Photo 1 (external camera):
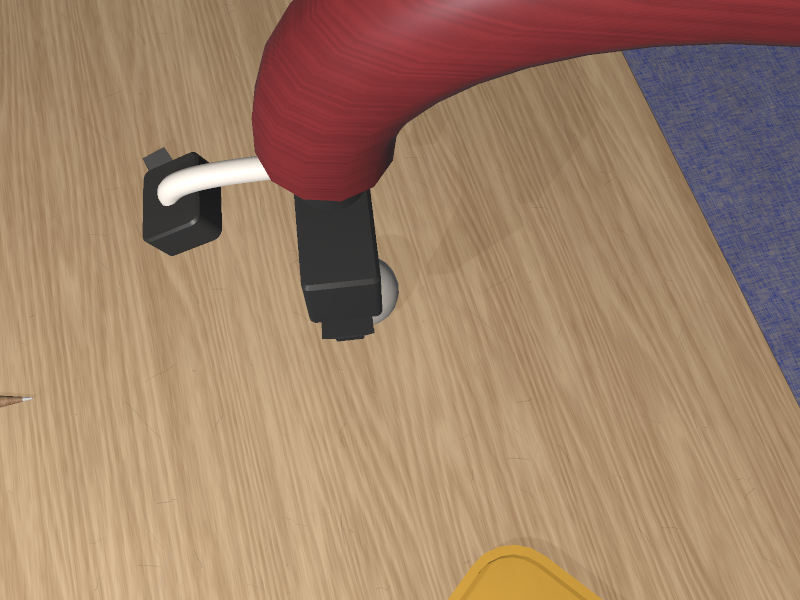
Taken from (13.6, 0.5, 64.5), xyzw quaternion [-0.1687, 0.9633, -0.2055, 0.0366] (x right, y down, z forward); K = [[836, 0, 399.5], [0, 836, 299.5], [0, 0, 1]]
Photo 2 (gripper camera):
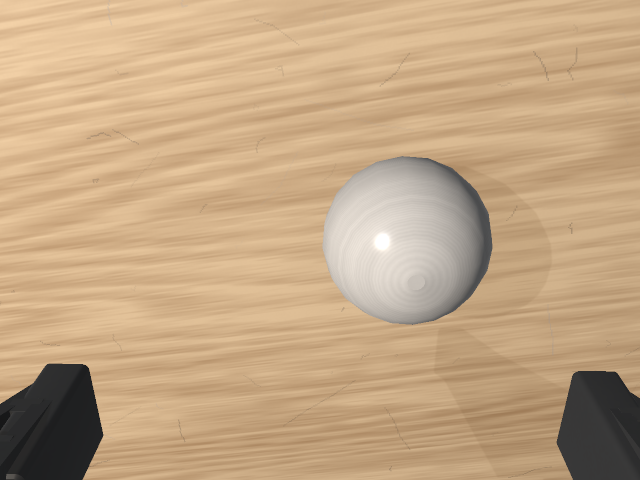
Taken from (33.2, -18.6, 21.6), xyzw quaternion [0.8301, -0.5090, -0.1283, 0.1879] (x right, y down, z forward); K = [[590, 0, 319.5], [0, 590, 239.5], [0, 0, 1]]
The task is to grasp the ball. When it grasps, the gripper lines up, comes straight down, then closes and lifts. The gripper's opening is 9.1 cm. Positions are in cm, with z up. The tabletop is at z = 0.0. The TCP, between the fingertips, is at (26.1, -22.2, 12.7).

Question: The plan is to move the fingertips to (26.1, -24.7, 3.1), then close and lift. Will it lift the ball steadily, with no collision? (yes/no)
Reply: yes

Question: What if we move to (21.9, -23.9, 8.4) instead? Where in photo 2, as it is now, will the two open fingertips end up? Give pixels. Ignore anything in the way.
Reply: (163, 420) and (472, 425)

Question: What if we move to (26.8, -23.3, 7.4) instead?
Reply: (214, 265) and (547, 268)

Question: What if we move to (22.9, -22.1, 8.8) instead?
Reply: (108, 382) and (438, 387)

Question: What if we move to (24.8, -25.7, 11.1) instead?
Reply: (247, 445) and (629, 452)

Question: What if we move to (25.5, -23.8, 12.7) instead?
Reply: (165, 448) and (612, 455)
